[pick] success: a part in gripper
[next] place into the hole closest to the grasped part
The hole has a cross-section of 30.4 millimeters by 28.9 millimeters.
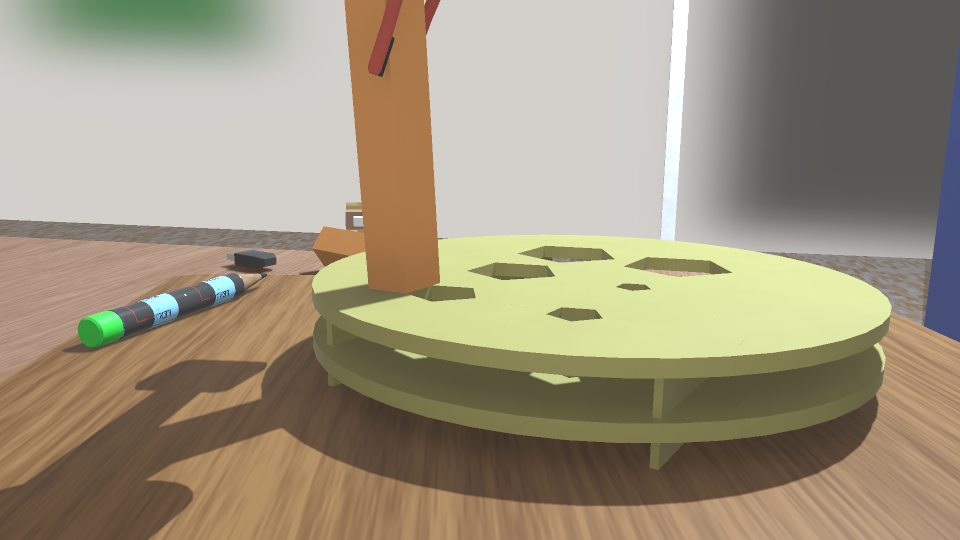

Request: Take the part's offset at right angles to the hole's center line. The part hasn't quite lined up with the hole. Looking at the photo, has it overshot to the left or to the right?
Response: It has overshot to the left.
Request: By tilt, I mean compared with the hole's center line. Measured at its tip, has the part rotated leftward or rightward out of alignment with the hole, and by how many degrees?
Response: Rightward, 3°
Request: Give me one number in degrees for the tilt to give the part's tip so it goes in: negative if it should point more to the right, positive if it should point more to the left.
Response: +3°
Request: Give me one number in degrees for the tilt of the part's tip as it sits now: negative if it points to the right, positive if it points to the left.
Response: -3°
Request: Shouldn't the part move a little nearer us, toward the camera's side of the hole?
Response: Yes
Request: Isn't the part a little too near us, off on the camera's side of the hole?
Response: No
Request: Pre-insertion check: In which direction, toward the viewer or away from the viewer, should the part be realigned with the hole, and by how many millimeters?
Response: Toward the viewer, 11 mm
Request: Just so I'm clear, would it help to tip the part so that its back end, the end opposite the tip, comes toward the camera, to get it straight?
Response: No
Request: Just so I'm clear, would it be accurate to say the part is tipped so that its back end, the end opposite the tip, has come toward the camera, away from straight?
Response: Yes
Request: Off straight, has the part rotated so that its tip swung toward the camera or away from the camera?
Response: Away from the camera
